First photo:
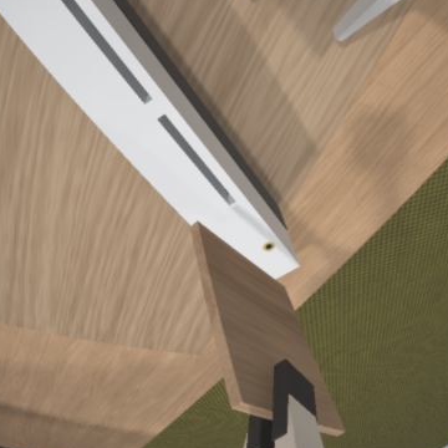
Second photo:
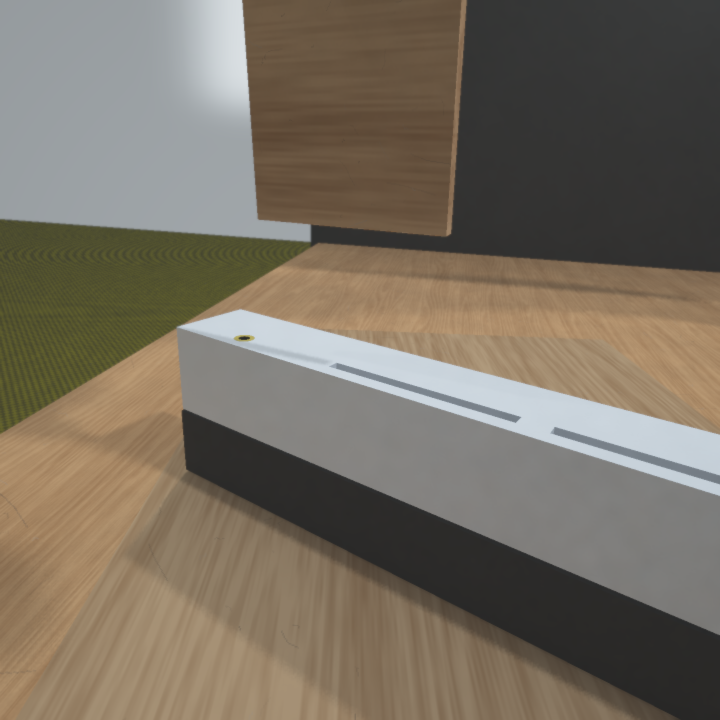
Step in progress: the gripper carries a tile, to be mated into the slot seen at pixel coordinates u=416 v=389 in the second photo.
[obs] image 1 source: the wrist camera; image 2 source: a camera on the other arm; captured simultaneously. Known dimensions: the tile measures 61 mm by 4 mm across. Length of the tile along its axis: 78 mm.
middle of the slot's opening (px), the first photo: (199, 163)
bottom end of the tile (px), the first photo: (242, 259)
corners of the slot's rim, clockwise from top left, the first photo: (156, 119), (164, 113), (236, 201), (229, 205)
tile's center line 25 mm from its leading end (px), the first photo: (256, 302)
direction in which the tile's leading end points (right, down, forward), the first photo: [-0.30, -0.61, 0.73]
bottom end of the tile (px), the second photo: (347, 226)
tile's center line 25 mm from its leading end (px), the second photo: (347, 133)
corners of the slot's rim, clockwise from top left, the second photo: (328, 366), (336, 362), (521, 417), (515, 423)
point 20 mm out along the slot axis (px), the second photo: (422, 324)
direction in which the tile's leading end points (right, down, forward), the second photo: [0.00, 0.92, 0.40]
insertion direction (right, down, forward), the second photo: [-0.04, 0.93, 0.36]
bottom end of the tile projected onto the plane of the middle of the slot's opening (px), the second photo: (342, 367)
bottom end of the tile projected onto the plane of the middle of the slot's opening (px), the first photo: (228, 199)
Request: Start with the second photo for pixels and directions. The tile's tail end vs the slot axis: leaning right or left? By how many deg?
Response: left, 2.3°
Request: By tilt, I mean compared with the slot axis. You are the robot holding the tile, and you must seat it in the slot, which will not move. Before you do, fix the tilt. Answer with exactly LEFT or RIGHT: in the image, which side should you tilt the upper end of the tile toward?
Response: RIGHT
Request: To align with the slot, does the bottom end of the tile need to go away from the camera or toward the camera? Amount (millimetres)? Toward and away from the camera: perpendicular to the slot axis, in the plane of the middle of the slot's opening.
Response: toward, 14 mm
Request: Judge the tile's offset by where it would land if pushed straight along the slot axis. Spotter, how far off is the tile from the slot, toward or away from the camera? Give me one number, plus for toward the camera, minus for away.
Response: -14 mm
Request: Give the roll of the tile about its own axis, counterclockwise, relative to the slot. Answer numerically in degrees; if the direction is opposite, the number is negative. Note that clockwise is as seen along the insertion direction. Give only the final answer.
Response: 7.6
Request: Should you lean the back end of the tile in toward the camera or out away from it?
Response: away
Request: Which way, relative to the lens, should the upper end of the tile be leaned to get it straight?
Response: Away from the lens
